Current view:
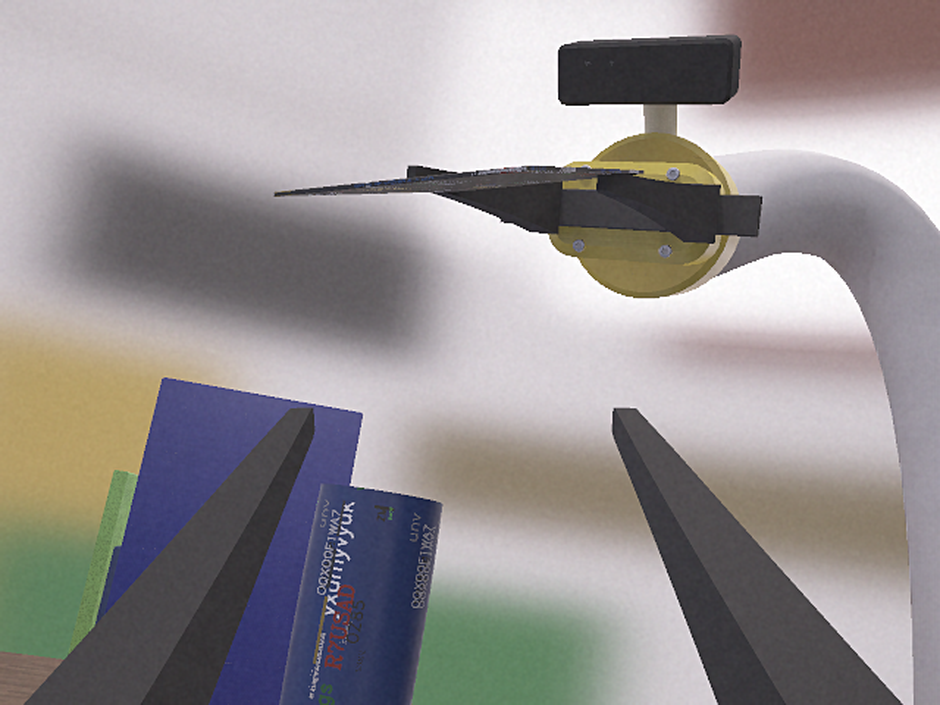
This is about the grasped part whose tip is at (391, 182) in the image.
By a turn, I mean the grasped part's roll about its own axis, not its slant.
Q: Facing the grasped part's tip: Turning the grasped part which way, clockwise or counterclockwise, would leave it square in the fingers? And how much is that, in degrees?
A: Clockwise, 7 deg
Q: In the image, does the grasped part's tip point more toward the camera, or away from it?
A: Toward
